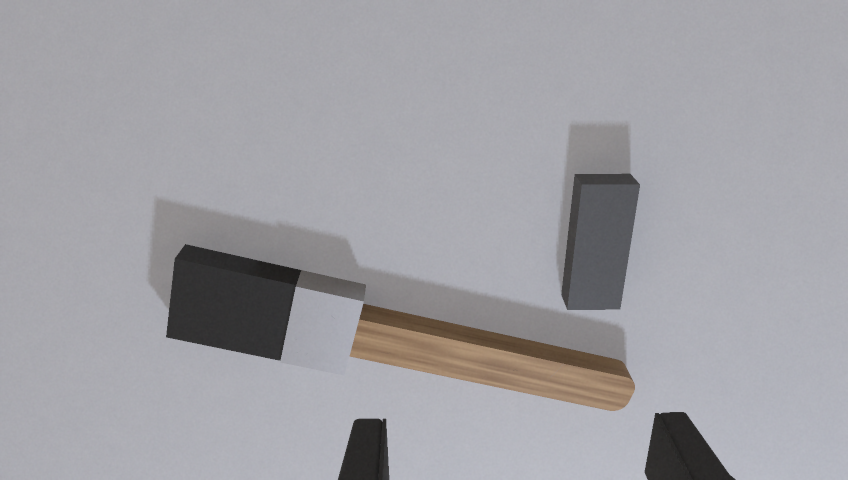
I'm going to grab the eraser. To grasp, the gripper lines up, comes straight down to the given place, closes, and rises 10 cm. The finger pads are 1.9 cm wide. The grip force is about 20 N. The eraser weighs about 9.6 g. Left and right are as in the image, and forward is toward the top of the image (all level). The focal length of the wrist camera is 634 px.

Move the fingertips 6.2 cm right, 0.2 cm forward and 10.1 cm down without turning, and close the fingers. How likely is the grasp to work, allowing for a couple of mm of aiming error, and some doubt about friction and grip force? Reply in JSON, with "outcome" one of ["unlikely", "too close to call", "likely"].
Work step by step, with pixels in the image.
Open fingertips: [560, 250] and [724, 247]
Their height above the table: 0.3 cm
Way in: clear.
The fingers overlap it by 0.8 cm from their tips.
Width at the pads: 2.0 cm
Once gripped, the pads press on it head-on.
Weight: about 9.6 g
Center of mass: [598, 243], 0.4 cm horizontally from the middle of where it's gripped
The pads can hold that.
Answer: {"outcome": "likely"}

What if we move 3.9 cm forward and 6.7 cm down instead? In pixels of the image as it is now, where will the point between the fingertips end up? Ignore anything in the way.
[495, 194]
